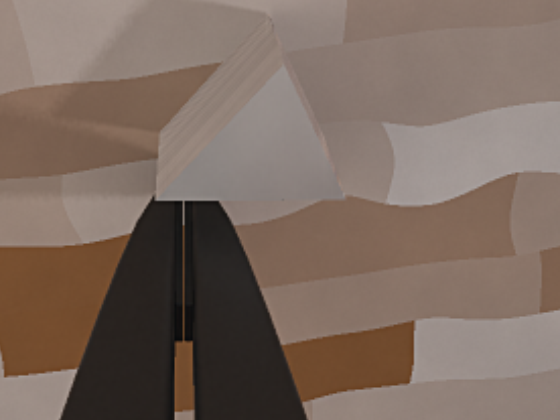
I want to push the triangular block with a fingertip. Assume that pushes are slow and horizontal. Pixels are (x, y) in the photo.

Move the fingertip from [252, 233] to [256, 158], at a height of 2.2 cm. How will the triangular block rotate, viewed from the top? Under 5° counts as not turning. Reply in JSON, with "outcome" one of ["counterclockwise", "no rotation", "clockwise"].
{"outcome": "no rotation"}
